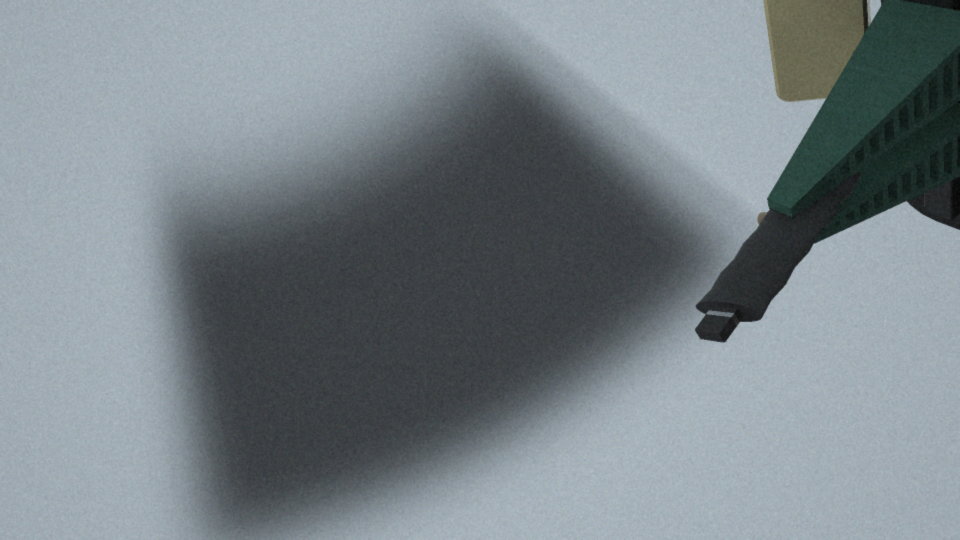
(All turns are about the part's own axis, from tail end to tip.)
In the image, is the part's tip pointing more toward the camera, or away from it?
Toward
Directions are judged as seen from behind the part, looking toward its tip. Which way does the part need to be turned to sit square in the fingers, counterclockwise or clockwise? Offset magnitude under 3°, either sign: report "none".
Counterclockwise
